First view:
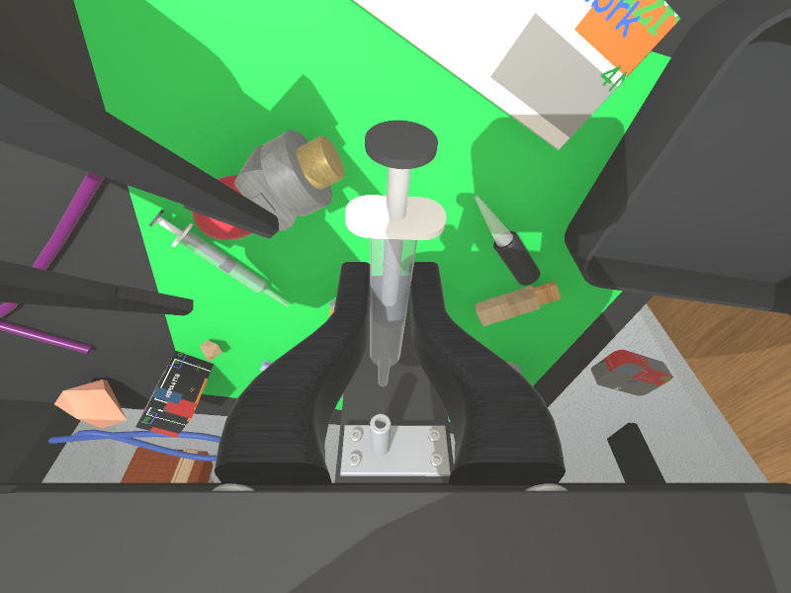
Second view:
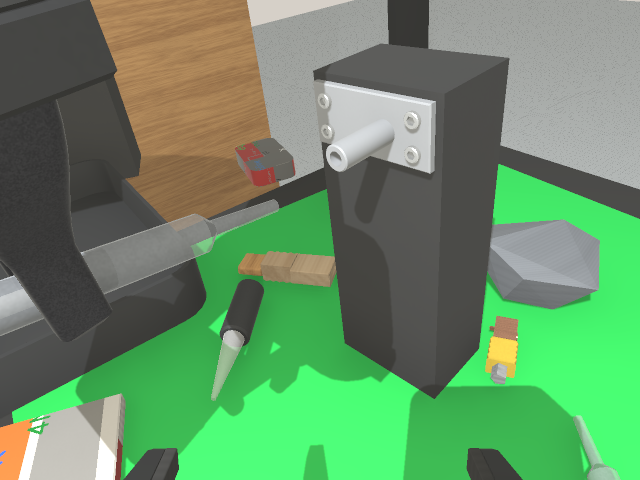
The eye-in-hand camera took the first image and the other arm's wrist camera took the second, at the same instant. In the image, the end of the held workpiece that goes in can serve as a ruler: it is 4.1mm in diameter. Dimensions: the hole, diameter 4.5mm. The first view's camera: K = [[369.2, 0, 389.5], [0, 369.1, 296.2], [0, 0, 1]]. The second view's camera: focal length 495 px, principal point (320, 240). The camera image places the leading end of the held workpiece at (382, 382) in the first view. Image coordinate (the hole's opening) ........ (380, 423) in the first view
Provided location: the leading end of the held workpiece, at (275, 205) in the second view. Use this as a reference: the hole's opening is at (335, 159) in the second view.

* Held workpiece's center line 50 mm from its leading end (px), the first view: (389, 299)
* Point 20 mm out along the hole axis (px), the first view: (380, 396)
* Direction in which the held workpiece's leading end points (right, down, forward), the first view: [-0.05, 0.60, 0.80]
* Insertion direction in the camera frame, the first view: [-0.01, 0.71, 0.70]
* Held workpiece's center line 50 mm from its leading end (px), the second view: (78, 278)
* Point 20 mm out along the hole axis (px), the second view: (282, 188)
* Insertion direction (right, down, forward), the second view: [0.70, -0.47, 0.54]
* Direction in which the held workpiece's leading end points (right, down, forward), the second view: [0.73, -0.33, 0.60]
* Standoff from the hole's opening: 22.7 mm
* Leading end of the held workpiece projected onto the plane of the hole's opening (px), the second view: (334, 171)
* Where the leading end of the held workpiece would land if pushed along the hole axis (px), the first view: (382, 413)
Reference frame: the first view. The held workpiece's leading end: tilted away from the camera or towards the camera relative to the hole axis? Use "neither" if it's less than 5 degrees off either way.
Away
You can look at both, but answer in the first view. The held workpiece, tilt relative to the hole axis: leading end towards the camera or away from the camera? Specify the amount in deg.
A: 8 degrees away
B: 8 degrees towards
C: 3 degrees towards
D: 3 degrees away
A
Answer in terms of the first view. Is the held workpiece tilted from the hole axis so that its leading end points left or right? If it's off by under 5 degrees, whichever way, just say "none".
none
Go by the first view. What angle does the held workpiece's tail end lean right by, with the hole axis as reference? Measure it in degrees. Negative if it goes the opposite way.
2
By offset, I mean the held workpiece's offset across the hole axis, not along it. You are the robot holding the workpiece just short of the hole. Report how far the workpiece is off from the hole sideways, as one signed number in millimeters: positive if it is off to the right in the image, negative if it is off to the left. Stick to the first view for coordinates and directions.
+1.0 mm
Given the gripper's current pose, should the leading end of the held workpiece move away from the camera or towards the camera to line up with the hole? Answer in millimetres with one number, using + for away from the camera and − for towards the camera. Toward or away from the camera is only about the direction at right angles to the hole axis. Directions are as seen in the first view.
-4.0
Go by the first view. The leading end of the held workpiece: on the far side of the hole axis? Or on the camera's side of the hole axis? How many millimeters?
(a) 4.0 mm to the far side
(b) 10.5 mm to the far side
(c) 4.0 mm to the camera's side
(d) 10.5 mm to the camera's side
a
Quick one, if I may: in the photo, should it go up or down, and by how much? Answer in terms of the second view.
Up, 2.8 mm
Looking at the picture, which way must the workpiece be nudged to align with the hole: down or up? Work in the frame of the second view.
Up
